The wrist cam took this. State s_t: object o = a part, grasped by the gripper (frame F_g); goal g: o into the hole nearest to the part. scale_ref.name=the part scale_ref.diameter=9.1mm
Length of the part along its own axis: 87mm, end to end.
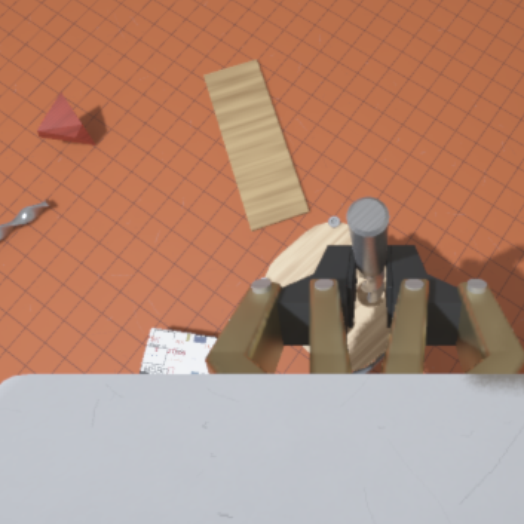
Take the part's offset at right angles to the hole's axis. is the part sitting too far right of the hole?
yes
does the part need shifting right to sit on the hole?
no
